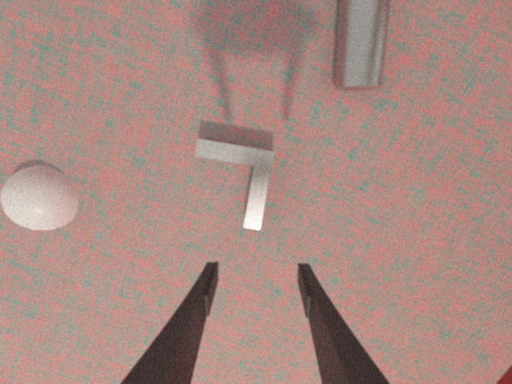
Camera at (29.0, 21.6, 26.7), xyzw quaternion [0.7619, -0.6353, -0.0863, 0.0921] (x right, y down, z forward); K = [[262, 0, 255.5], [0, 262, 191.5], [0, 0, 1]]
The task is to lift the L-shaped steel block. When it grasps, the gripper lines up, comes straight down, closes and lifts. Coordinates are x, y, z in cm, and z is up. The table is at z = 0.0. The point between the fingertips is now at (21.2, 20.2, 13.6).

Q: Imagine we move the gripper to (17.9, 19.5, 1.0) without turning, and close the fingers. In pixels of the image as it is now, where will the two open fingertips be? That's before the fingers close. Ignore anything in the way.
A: (239, 234) and (280, 235)

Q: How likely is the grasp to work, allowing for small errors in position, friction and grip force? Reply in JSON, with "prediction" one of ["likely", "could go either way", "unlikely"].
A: {"prediction": "unlikely"}
